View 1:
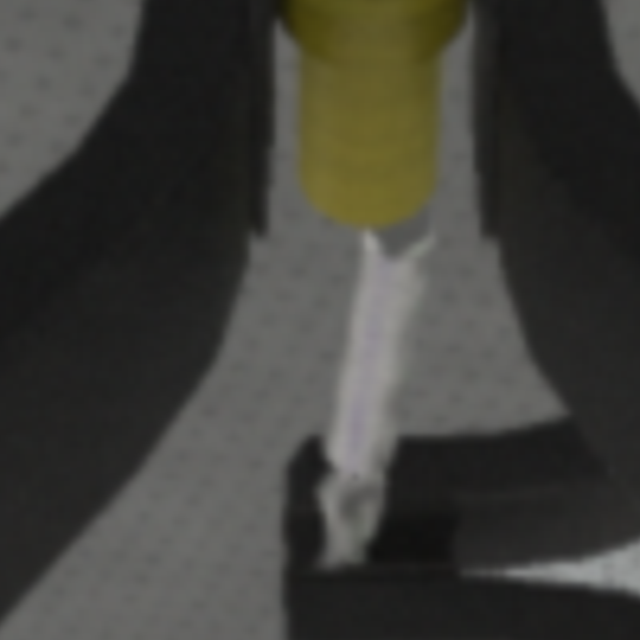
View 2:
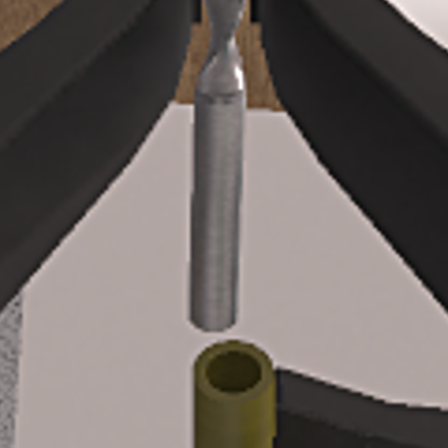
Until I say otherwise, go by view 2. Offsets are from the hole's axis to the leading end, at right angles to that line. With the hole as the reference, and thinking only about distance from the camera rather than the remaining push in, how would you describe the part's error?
Closer to the camera than the target
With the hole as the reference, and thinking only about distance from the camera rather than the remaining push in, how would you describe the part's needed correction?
Further from the camera
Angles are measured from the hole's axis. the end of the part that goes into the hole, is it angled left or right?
left
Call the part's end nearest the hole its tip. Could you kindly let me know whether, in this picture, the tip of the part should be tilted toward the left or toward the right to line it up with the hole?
The tip should be tilted toward the right.
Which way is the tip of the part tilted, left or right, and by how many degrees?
Left, 2 degrees
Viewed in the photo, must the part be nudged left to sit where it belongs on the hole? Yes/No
No
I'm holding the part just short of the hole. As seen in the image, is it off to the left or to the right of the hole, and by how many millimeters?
To the left, 2.4 mm
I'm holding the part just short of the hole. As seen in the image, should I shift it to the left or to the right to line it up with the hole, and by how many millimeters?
To the right, 2.4 mm
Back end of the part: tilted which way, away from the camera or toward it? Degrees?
Away from the camera, 5°
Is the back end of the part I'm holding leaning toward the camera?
No.
